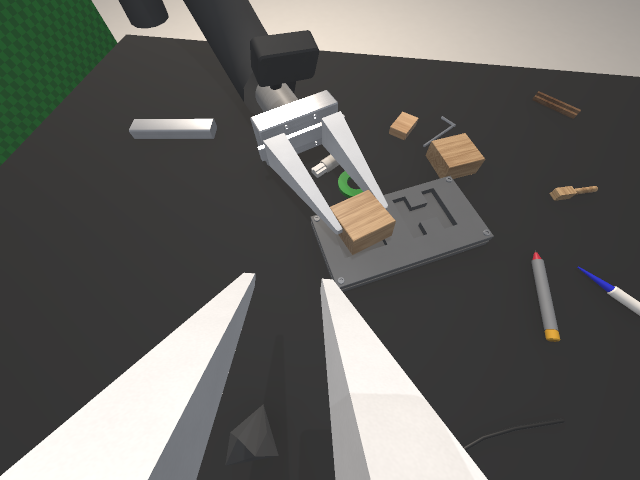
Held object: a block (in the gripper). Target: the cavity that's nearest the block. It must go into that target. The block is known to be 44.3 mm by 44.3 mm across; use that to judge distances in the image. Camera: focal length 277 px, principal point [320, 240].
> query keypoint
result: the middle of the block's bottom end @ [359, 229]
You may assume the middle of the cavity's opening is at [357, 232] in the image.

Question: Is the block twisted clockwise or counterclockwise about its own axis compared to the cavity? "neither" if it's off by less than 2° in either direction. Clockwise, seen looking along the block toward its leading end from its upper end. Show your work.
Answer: Across its leading end, its midline runs from [341, 238] to [378, 220]
Matched to the cavity, that would run from [339, 235] to [379, 222]
So it's rolled about 10° counterclockwise
Answer: Counterclockwise
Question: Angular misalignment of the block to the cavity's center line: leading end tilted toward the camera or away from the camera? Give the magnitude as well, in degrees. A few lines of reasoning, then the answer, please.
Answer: If it were straight, the block would be seen about 31° from end-on
It's seen about 35° from end-on
Its upper end leans 35 - 31 = 4° away from the camera, so its leading end points toward the camera
Answer: 4° toward
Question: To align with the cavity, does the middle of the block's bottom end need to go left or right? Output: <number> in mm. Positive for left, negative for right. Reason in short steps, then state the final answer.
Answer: Leading end at [359, 229], cavity at [357, 232]
Gap along the axis ≈ 6.8 mm
Pushed straight in, it lands at [359, 232]
Its miss has a component of 1.4 px right
Scale that way ≈ 1.0 px/mm
Offset = 1.4 / 1.0 = 1.4 mm
Answer: 1.4
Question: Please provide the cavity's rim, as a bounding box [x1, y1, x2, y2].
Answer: [329, 208, 387, 258]
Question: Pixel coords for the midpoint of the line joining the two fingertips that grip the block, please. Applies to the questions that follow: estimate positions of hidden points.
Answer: [363, 220]
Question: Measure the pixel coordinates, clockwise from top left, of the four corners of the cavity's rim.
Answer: [329, 220], [369, 208], [387, 244], [344, 258]
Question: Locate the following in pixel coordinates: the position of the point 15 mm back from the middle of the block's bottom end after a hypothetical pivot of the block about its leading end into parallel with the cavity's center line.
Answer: [361, 221]
